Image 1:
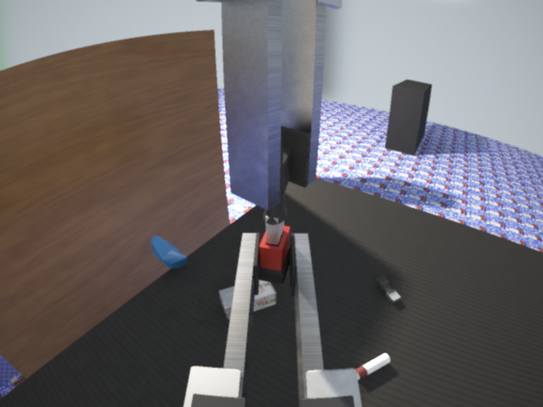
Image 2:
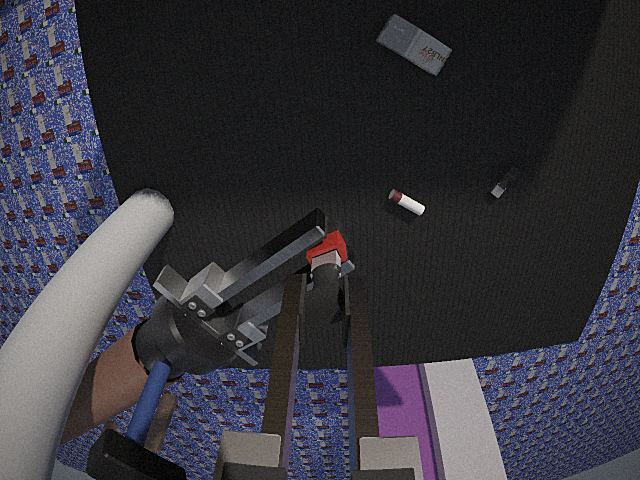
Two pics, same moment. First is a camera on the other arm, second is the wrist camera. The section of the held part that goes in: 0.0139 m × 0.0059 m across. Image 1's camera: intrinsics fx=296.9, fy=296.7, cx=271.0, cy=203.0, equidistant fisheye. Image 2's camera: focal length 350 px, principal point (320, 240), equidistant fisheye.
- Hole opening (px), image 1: (275, 236)
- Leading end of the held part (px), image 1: (275, 235)
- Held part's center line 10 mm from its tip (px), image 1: (275, 219)
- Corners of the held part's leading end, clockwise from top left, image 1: (273, 227), (283, 228), (277, 244), (266, 243)
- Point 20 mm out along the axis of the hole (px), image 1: (275, 202)
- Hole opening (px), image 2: (326, 258)
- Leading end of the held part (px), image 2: (326, 258)
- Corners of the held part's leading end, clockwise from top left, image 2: (313, 258), (335, 250), (339, 258), (317, 266)
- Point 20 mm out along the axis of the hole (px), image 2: (325, 281)
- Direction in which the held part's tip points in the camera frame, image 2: [0.04, -0.53, 0.85]
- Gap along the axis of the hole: 0.2 mm
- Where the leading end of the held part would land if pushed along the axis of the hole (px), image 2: (326, 257)
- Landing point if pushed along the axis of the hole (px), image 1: (275, 236)
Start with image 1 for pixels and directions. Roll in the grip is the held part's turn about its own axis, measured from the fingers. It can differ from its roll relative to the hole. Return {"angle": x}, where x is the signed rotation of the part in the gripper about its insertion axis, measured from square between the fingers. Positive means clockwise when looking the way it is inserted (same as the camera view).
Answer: {"angle": -26.0}
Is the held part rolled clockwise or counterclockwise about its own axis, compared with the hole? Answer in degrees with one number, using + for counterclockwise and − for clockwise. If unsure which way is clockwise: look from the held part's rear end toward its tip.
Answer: 0.0
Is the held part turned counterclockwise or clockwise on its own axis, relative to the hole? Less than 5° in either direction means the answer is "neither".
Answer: neither
